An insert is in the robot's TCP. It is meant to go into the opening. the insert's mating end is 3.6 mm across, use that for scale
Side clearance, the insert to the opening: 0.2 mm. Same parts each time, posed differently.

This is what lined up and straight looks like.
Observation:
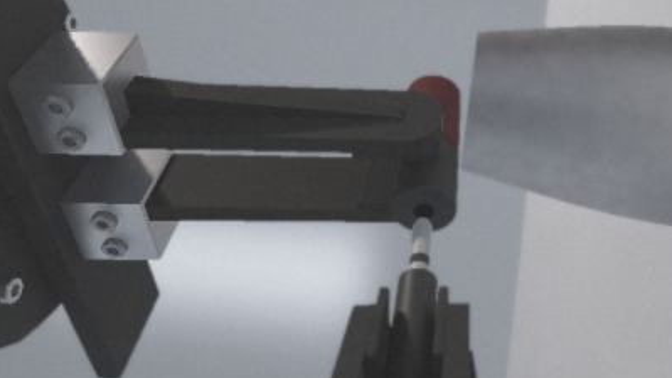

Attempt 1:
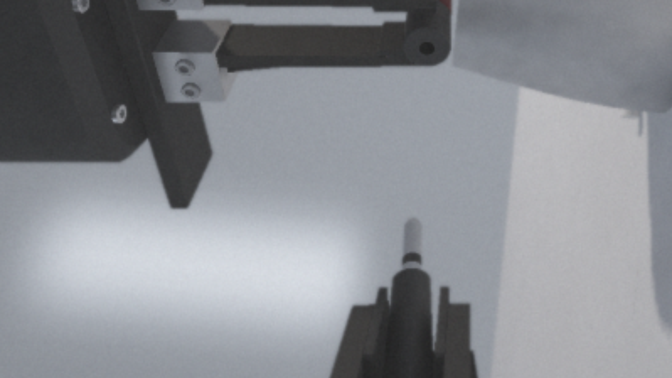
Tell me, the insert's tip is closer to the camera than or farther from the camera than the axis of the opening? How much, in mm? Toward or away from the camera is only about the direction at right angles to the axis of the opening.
Closer, 3 mm

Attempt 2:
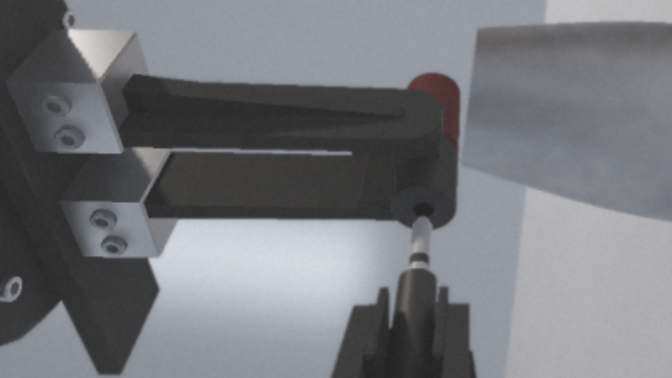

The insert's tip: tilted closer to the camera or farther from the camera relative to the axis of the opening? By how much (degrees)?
0°

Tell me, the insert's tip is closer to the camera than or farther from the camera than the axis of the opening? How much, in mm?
0 mm

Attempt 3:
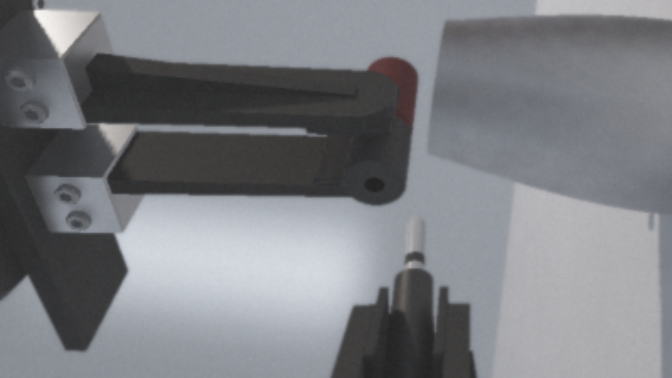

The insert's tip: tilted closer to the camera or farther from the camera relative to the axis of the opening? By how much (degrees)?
Closer, 1°

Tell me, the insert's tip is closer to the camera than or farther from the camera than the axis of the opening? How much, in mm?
Closer, 2 mm

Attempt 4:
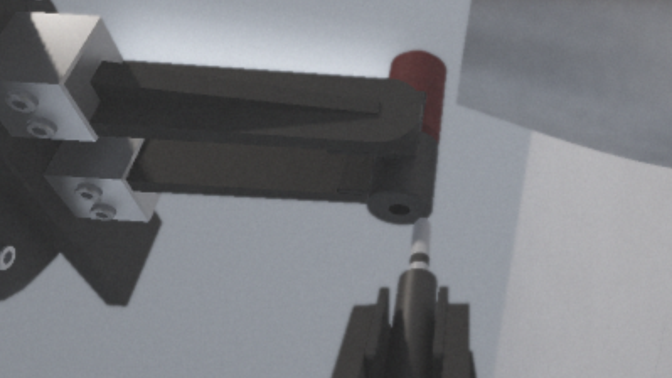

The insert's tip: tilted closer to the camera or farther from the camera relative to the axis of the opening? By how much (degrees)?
Farther, 13°

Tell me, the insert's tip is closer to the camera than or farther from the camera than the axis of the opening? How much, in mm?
0 mm

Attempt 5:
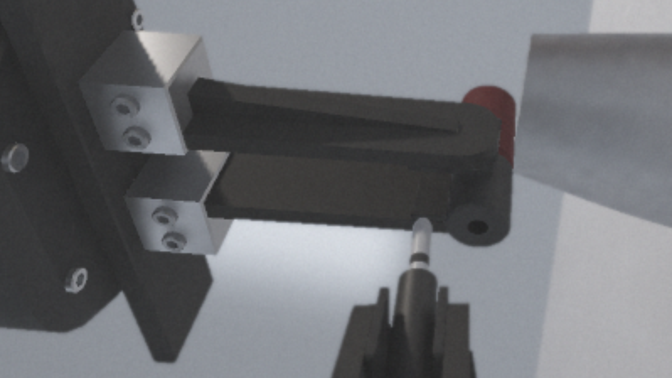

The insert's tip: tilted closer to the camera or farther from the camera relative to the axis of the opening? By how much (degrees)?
Farther, 2°

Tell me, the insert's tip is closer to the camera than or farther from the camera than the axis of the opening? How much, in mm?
Closer, 1 mm

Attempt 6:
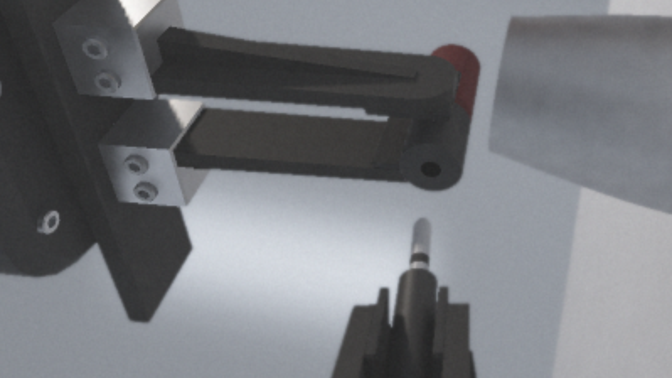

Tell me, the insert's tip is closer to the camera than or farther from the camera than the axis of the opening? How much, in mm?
Farther, 5 mm

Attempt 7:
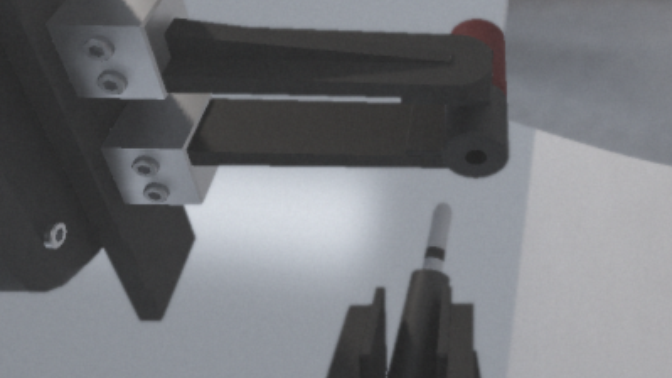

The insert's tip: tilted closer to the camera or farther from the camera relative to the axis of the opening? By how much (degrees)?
Closer, 13°

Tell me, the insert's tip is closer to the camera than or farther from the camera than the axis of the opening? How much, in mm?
Farther, 5 mm
